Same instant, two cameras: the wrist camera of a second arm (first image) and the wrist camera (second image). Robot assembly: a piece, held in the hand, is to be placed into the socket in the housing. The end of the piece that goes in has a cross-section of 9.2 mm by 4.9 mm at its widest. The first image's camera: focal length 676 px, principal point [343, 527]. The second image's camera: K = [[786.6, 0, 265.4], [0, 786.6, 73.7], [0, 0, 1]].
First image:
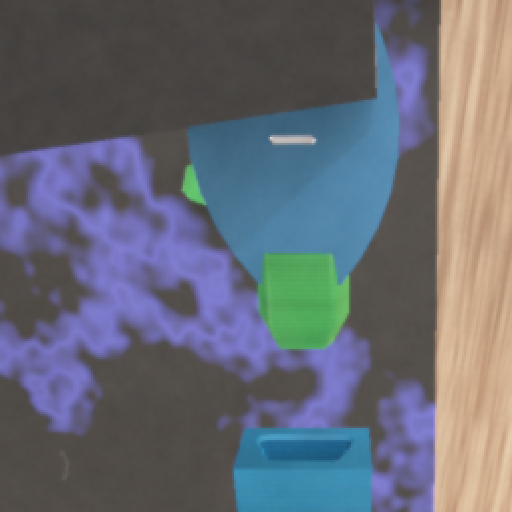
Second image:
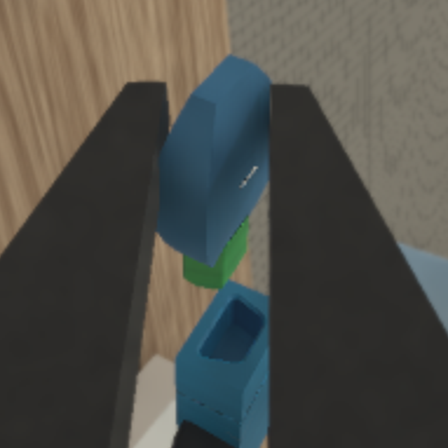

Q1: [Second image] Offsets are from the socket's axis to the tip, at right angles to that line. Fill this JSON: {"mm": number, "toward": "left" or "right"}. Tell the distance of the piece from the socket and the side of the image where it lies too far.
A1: {"mm": 2.4, "toward": "left"}

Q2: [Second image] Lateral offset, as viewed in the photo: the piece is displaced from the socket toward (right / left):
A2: Left

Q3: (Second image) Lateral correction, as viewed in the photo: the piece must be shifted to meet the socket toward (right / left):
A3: Right

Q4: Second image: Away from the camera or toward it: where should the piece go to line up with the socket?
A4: Toward it

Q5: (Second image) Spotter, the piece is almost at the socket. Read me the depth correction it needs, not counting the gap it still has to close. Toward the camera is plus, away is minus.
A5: +1.2 mm

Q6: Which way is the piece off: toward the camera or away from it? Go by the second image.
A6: Away from the camera, 1.2 mm.
